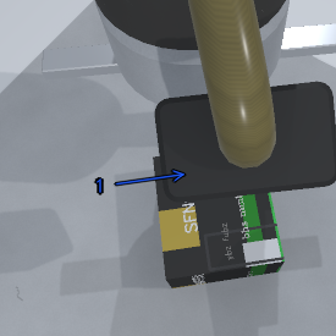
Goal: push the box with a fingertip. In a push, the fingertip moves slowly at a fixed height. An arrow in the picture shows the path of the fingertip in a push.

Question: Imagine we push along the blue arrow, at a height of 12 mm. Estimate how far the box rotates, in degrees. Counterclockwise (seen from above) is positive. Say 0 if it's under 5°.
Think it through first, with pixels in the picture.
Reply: The push goes from (116, 184) to (183, 174).
In the picture, it goes mostly right.
The center of mass is at (216, 215).
The push's line passes above the center of mass.
Pushing right, above the center of mass, turns it clockwise.
Answer: -18
